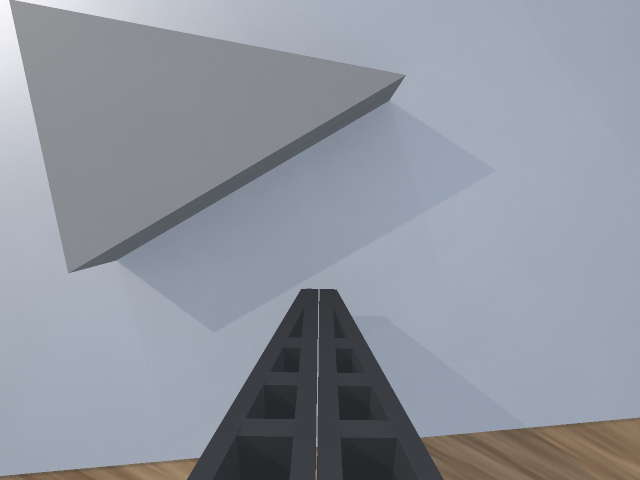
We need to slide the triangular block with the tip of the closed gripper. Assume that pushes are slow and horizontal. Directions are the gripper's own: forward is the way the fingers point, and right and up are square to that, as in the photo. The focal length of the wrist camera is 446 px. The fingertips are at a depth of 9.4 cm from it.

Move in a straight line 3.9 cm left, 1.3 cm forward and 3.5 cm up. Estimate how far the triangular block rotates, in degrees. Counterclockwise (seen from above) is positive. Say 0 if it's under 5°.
-33

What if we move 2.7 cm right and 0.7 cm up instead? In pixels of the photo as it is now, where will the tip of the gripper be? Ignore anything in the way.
(451, 277)
